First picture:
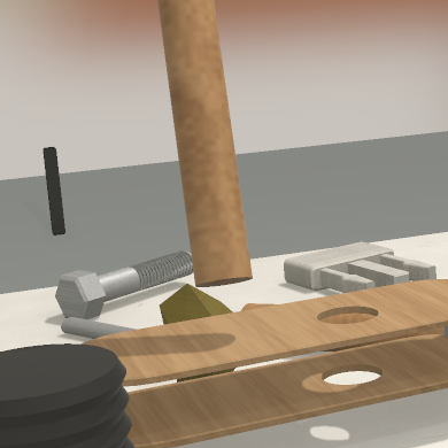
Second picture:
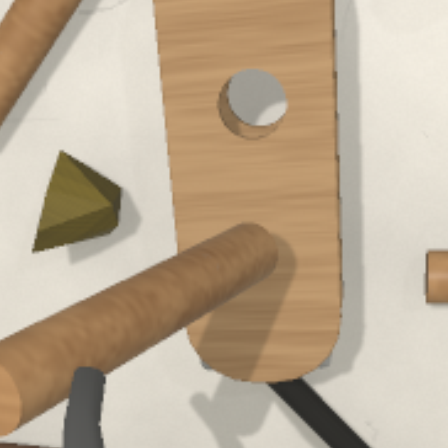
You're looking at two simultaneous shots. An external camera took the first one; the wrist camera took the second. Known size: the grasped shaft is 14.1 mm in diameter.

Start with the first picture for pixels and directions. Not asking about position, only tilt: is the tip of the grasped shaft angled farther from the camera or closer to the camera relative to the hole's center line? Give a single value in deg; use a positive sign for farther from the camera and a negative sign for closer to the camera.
-20.0
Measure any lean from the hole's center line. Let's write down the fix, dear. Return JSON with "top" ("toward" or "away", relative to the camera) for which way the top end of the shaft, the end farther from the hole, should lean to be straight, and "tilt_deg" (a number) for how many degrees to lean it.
{"top": "toward", "tilt_deg": 20.0}
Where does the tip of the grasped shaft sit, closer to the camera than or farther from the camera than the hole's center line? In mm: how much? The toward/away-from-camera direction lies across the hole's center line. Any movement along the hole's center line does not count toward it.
Closer, 9 mm
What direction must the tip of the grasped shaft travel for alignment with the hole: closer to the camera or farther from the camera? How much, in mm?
Farther, 9 mm
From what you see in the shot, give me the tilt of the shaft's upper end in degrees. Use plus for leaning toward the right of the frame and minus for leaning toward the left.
-3.6°
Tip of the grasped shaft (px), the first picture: (224, 282)
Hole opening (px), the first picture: (347, 314)
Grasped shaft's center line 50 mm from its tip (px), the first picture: (197, 86)
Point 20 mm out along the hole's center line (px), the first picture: (342, 239)
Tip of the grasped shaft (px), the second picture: (250, 252)
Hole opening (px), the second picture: (252, 104)
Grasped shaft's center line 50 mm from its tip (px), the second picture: (134, 315)
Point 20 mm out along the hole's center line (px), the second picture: (242, 119)
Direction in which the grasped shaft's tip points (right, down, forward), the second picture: [0.52, -0.35, 0.78]
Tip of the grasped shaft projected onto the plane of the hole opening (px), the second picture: (256, 235)
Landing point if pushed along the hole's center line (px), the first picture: (228, 335)
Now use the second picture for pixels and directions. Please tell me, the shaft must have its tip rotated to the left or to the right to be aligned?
To the left.
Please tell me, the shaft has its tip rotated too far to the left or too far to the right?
Too far to the right.
